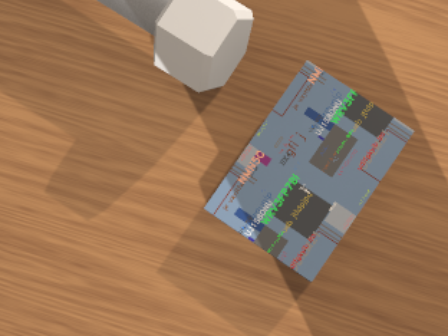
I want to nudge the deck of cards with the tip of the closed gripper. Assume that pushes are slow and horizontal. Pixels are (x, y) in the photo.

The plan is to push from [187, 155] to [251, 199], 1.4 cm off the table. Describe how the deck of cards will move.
It slides, and turns counterclockwise by about 20° (seen from above).

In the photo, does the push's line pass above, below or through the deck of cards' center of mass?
Below it

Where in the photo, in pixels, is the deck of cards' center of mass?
[309, 173]
